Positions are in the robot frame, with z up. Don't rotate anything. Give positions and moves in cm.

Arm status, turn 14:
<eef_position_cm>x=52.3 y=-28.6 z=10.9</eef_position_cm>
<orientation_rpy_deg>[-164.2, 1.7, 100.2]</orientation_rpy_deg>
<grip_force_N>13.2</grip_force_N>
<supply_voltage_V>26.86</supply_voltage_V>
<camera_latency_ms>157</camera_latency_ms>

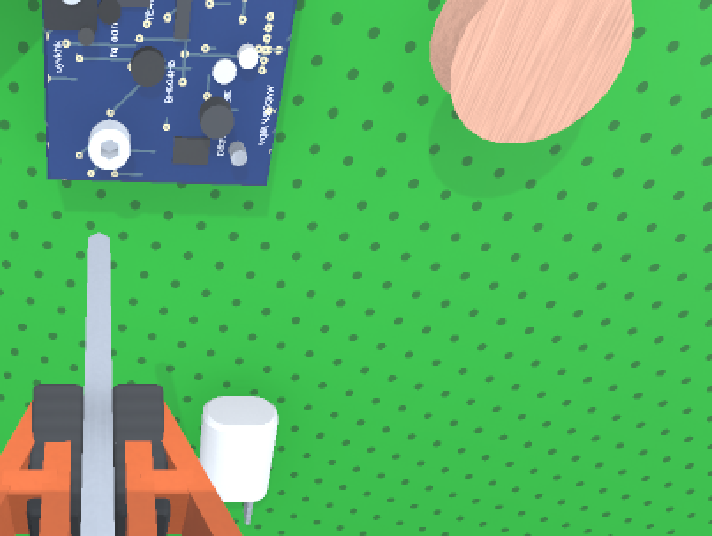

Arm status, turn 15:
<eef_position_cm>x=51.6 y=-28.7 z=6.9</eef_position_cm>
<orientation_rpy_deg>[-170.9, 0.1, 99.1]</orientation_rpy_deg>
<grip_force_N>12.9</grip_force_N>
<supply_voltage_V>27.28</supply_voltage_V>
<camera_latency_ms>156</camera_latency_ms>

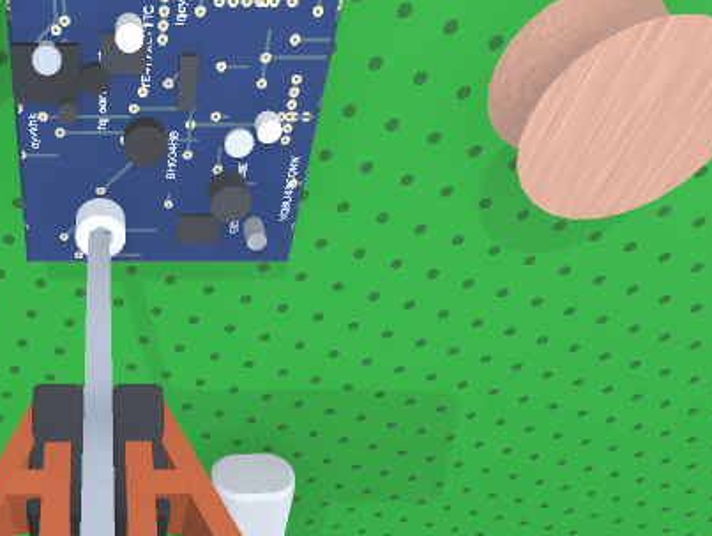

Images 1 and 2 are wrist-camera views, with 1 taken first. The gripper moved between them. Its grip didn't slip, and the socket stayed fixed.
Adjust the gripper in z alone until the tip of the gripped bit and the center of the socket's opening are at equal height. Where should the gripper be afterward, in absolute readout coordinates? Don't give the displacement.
x=51.6 y=-28.7 z=6.3

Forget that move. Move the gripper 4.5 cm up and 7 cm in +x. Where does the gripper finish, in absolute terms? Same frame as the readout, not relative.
x=58.6 y=-28.7 z=11.4
